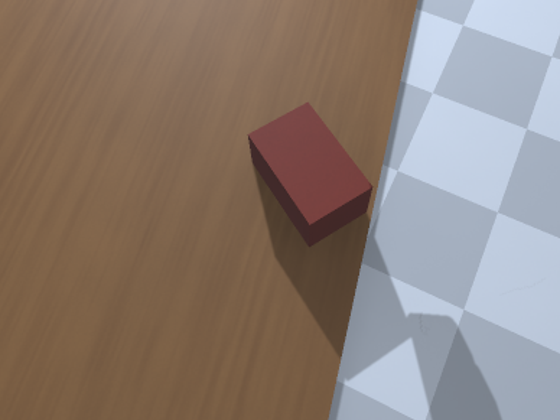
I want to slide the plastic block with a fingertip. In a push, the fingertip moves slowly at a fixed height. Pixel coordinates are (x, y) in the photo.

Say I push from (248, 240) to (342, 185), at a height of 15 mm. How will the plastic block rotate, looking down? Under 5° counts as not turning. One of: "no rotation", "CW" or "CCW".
CCW
